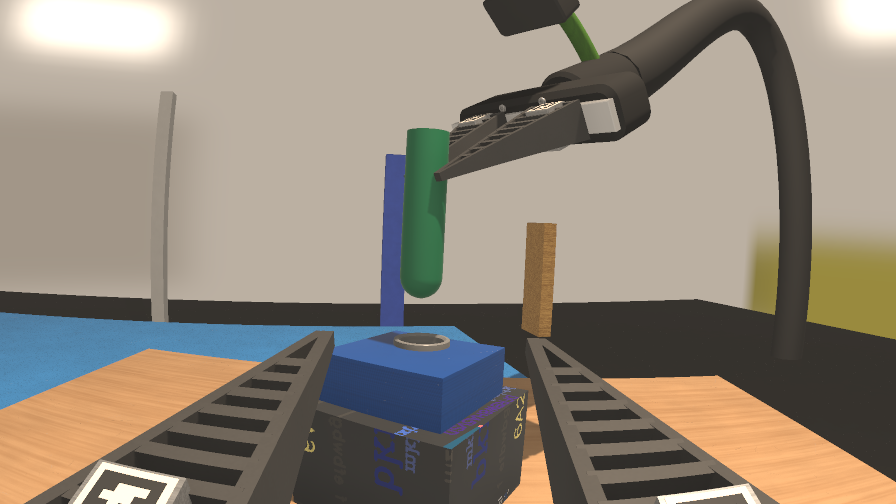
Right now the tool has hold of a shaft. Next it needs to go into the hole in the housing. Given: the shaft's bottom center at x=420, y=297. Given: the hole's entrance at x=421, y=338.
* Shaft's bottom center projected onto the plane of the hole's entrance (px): x=418, y=338
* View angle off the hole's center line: 77°

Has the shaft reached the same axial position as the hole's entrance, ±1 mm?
No

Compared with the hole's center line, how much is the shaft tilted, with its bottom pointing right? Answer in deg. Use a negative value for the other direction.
-1

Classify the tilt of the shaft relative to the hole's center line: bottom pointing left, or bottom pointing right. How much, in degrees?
1° left
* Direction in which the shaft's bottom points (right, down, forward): [-0.05, 1.00, 0.06]
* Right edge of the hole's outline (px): x=444, y=339

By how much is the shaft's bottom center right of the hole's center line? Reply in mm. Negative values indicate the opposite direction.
-1.6

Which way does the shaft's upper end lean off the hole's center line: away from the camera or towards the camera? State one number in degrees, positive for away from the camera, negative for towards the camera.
-1

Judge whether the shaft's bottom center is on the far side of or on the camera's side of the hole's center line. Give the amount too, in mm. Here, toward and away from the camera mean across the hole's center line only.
Hard to tell from this view: somewhere between 6.0 mm to the camera's side and 5.0 mm to the far side. A closer look or another angle would help.
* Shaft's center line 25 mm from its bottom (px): x=422, y=250
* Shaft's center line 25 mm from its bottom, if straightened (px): x=421, y=250
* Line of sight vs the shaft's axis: 81°
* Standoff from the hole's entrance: 22.4 mm
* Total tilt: 1°
